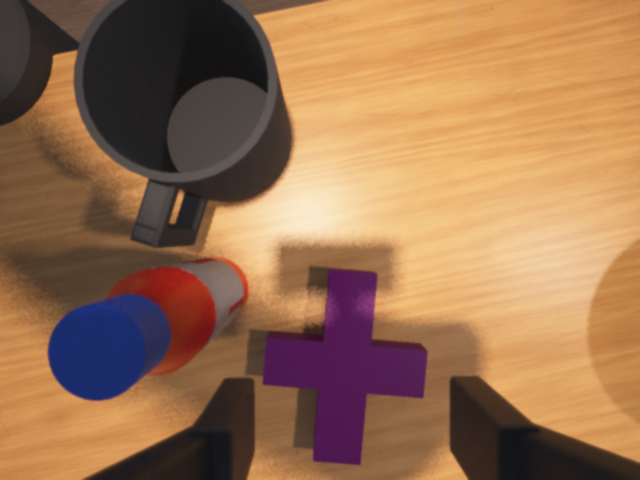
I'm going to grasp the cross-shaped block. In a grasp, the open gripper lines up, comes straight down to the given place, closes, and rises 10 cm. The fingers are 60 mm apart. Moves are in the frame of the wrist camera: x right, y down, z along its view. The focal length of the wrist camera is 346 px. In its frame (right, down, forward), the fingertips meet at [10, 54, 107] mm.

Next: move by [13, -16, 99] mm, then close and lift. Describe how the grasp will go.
It's held firmly, and lifts cleanly.

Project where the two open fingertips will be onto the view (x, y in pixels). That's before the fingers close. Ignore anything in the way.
[308, 304] and [408, 303]

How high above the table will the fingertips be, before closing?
11 mm

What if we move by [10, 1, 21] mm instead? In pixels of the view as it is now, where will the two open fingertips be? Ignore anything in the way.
[292, 390] and [454, 389]

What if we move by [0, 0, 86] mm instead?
[284, 337] and [391, 336]

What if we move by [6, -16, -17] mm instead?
[264, 388] and [496, 386]

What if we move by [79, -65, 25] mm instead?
[475, 212] and [632, 211]

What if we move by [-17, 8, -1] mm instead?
[197, 443] and [393, 441]

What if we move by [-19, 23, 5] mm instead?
[199, 478] and [384, 476]
